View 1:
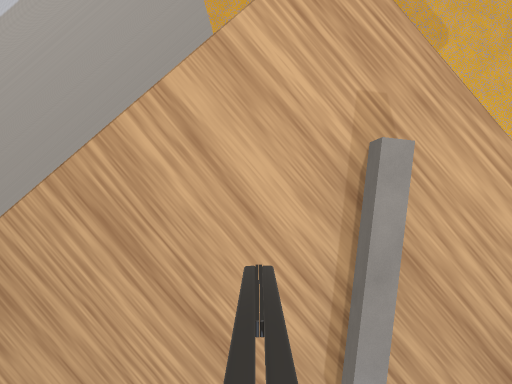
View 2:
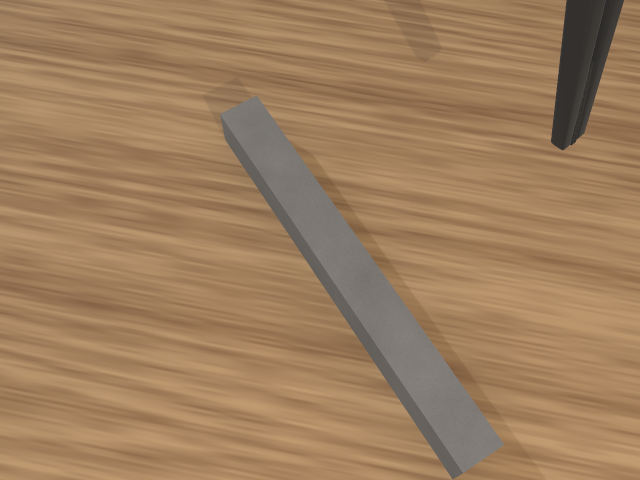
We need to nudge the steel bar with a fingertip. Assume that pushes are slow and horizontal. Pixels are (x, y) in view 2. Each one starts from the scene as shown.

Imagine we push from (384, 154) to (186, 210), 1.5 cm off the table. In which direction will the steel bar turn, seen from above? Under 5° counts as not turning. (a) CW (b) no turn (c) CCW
c

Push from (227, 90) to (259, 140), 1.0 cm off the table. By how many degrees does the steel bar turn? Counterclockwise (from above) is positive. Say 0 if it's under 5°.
0

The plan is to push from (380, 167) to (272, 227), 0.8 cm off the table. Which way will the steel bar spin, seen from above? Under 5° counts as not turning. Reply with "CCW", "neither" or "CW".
CCW

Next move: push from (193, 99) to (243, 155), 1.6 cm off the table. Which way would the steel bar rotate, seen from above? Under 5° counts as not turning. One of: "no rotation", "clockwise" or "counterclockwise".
no rotation
